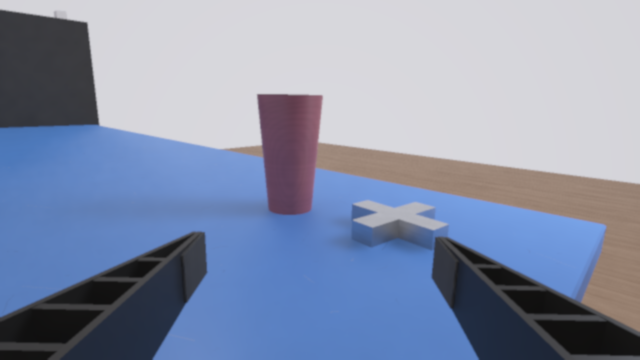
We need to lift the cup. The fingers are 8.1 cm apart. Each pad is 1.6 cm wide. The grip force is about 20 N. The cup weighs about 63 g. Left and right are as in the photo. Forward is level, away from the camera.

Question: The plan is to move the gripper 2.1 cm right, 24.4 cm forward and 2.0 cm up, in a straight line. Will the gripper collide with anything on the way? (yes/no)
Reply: yes
